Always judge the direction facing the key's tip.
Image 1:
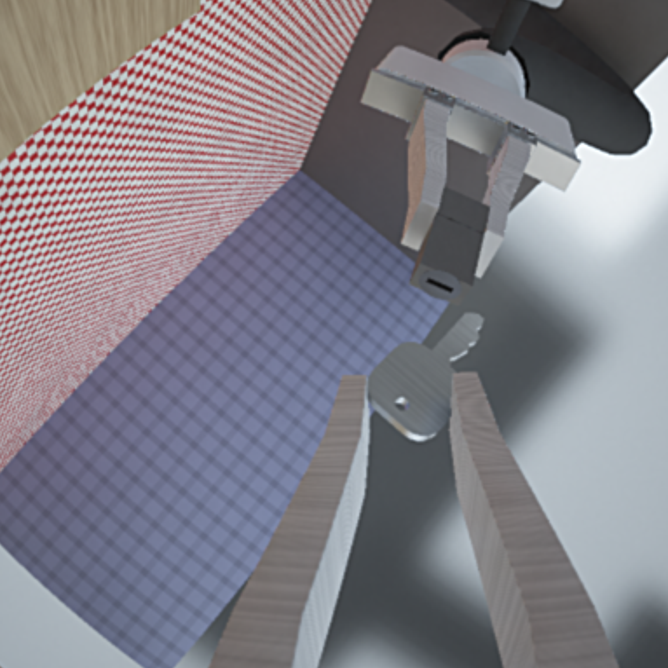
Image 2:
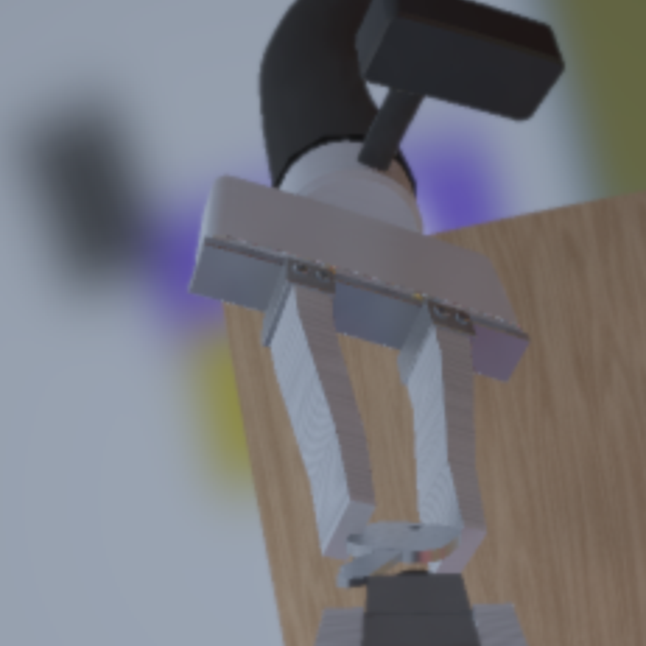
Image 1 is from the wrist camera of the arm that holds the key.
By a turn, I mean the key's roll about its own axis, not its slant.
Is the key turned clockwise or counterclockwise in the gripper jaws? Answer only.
Counterclockwise

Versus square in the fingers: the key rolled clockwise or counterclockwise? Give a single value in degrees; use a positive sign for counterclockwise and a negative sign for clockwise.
21
